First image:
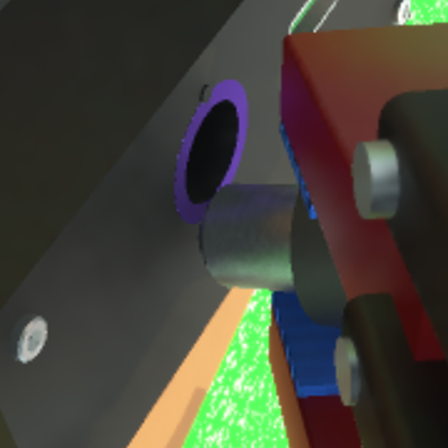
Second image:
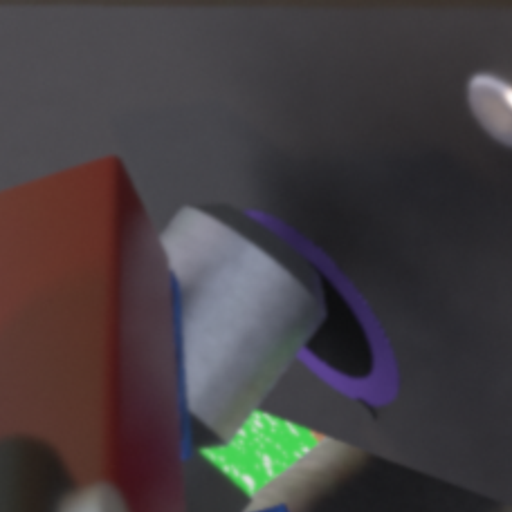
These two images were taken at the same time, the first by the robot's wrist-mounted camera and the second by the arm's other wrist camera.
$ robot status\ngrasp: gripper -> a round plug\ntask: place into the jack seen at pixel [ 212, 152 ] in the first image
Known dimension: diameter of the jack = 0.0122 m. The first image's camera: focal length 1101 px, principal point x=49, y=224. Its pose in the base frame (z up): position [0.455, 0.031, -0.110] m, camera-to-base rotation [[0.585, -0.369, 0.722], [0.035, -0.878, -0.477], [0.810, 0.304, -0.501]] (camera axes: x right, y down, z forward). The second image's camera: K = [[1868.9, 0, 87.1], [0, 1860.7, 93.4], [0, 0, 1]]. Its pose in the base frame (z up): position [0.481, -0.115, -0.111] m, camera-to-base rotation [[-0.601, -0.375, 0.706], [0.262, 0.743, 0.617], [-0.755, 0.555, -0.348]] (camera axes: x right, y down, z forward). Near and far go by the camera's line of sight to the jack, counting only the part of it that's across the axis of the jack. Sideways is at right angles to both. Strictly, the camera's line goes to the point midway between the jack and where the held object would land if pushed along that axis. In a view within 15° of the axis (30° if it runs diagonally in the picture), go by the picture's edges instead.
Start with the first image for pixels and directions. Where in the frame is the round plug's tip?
x=218, y=234

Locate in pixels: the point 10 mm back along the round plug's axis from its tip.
x=297, y=238

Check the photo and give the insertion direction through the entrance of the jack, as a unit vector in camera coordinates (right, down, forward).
[-0.81, -0.30, 0.50]

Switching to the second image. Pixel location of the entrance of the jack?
x=310, y=308

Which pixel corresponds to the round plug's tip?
x=268, y=241

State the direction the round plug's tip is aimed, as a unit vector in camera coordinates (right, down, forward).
[0.62, -0.77, 0.17]

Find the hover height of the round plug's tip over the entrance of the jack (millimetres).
2.3 mm

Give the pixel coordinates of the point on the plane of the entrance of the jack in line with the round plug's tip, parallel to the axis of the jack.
x=294, y=221

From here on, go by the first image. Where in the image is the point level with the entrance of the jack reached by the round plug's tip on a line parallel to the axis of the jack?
x=200, y=228

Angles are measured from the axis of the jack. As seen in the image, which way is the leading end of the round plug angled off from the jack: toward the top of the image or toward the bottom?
bottom

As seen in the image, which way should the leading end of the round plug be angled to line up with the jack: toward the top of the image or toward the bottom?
top

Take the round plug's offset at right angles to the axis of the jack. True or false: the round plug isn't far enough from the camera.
False

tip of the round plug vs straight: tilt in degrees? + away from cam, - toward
+11°

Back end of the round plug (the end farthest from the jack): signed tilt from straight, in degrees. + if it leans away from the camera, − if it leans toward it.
-11°
